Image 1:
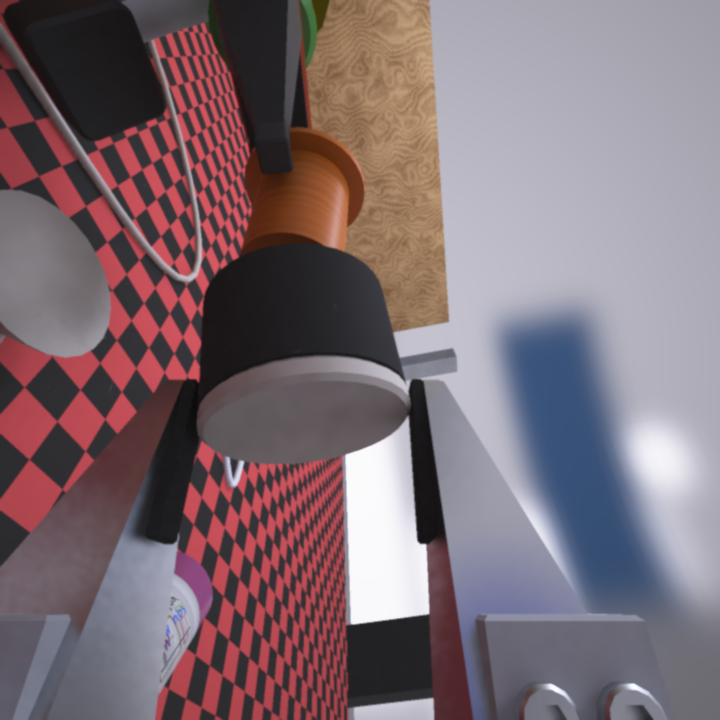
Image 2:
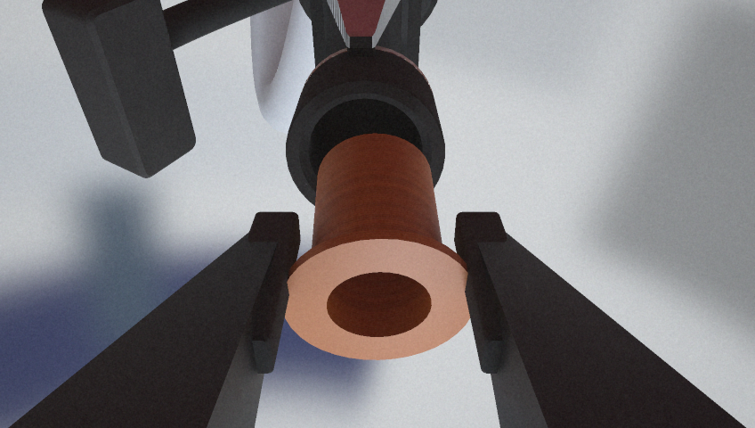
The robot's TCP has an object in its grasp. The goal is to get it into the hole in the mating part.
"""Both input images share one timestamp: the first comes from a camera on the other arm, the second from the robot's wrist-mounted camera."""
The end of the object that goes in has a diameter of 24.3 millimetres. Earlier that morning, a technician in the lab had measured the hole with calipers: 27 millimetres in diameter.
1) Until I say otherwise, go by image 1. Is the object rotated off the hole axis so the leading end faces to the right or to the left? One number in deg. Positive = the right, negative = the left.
-11

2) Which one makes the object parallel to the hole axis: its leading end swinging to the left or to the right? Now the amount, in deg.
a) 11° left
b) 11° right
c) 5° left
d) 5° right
b

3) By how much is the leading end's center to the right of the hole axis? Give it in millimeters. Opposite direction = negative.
0

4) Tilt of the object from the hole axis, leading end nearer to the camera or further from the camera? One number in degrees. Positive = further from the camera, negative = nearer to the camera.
-1

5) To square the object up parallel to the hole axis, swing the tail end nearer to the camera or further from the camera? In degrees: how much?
1° nearer

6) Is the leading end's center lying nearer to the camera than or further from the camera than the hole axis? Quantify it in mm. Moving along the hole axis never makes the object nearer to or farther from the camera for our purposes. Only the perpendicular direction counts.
2 mm further

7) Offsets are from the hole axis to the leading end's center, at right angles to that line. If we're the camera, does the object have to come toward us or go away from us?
toward us
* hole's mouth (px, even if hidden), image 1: [296, 309]
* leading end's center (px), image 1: [291, 274]
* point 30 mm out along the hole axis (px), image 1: [287, 216]
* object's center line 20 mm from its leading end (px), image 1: [300, 218]
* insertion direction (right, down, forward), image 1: [0.16, 0.84, -0.51]
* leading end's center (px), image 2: [374, 180]
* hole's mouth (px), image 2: [365, 157]
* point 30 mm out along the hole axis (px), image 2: [362, 228]
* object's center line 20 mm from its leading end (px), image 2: [377, 248]
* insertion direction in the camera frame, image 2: [0.00, -0.53, 0.85]
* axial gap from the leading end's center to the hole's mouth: 12 mm
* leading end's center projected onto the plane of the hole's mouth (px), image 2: [374, 154]
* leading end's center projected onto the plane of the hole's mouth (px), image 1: [295, 316]
